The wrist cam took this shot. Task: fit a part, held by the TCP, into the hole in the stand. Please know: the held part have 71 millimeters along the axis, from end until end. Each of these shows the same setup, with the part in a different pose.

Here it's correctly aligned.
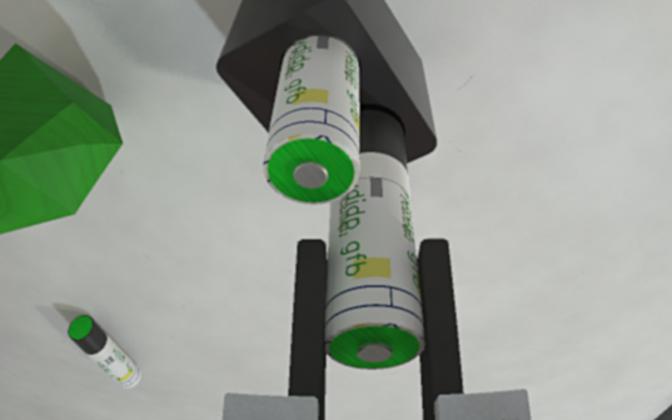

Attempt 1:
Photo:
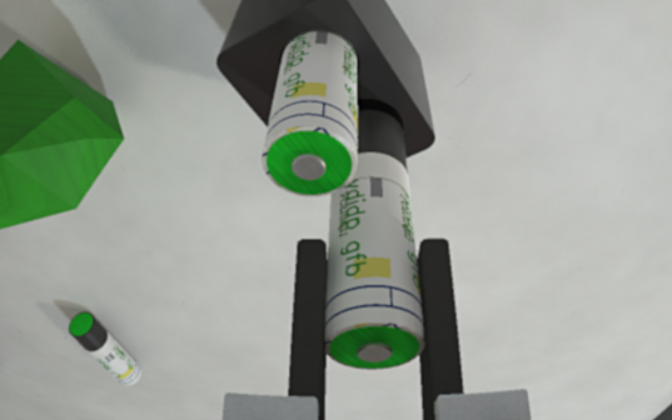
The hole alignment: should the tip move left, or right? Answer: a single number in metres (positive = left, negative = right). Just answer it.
0.000
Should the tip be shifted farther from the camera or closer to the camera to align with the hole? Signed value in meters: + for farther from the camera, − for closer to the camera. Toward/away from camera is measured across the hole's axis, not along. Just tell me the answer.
0.000
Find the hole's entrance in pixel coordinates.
[366, 128]
